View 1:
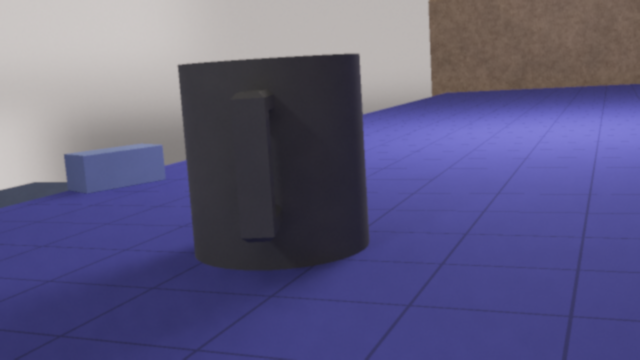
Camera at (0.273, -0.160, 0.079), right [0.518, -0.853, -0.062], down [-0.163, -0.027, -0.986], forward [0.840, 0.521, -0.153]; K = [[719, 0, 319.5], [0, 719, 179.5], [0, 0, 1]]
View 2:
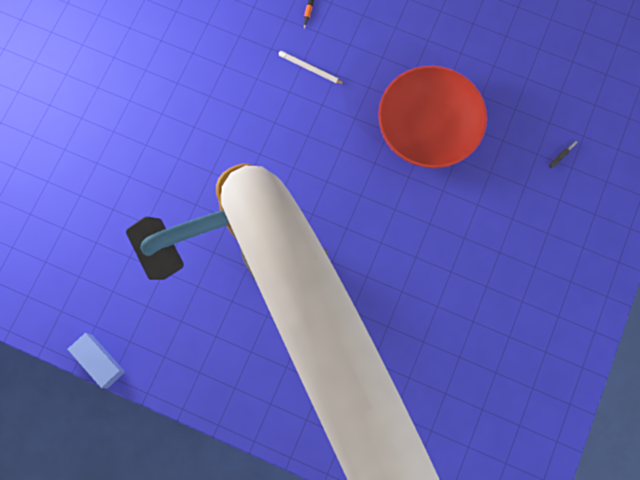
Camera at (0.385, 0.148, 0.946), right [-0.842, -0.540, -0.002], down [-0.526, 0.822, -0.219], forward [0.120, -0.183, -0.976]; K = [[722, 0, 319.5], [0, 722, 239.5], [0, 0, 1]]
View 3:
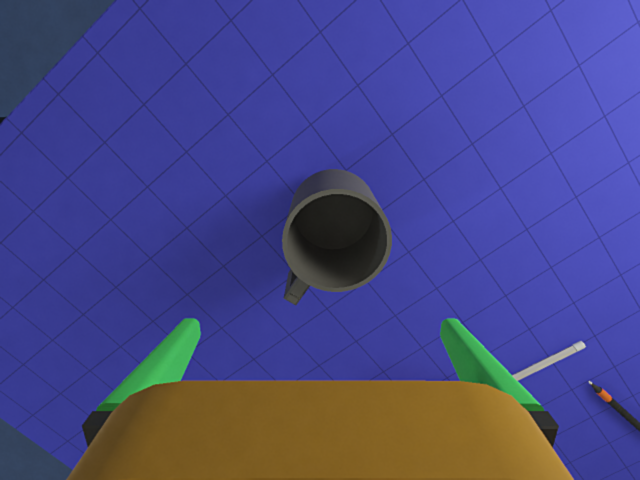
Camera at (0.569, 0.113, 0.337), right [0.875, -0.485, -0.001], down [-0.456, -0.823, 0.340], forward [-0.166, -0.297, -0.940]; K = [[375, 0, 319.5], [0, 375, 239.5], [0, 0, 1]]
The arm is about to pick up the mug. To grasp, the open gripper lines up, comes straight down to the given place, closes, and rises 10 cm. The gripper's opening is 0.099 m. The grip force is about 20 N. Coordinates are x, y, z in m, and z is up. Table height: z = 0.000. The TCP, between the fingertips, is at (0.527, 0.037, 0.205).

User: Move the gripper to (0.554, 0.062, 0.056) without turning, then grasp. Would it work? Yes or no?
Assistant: No

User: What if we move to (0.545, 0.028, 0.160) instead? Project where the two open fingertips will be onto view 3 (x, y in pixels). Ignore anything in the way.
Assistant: (263, 280) and (453, 280)

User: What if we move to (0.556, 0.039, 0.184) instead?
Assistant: (263, 272) and (484, 272)

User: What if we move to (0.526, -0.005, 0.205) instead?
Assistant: (251, 400) and (473, 401)

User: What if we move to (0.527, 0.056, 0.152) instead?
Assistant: (209, 245) and (396, 245)

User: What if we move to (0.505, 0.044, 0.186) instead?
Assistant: (164, 315) and (377, 315)

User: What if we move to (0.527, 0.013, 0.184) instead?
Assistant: (241, 342) and (447, 342)

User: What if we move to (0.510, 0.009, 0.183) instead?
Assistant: (216, 361) and (417, 361)

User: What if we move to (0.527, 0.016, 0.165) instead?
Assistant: (245, 315) and (433, 316)
